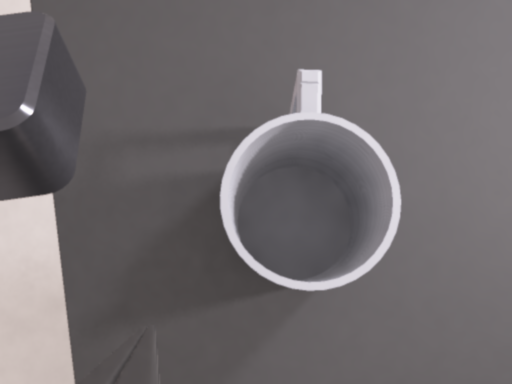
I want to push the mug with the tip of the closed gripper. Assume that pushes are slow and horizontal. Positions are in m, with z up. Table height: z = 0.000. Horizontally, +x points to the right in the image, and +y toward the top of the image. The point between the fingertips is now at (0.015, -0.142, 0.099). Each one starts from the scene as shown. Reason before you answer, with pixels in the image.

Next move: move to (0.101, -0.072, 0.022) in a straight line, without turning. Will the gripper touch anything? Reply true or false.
Path of the gripper's tip: (149, 329) to (320, 198)
Height above the table: 0.099 m to 0.022 m
After 0.057 m, a finger hits the mug at (250, 266).
Answer: true

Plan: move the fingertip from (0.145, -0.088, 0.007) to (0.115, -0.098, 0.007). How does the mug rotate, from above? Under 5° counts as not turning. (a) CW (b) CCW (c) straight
Center of mass: (299, 204)
Path: (386, 227) to (339, 243)
Looking along the push, its line passes 0.028 m left of the center of mass.
Pushing on the left turns it clockwise.
Answer: a

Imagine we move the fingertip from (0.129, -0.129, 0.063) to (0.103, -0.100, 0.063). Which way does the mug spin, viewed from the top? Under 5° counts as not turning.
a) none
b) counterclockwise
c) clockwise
Center of mass: (299, 204)
Path: (388, 295) to (336, 238)
Looking along the push, its line passes 0.001 m left of the center of mass.
That leaves almost no lever to turn it.
Answer: a

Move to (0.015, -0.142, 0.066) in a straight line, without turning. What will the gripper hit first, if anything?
Path of the gripper's tip: (149, 329) to (164, 321)
Height above the table: 0.099 m to 0.066 m
Nothing is in the way.
Answer: Nothing

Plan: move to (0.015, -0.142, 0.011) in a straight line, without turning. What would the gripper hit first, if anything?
Path of the gripper's tip: (149, 329) to (181, 312)
Height above the table: 0.099 m to 0.011 m
Nothing is in the way.
Answer: Nothing
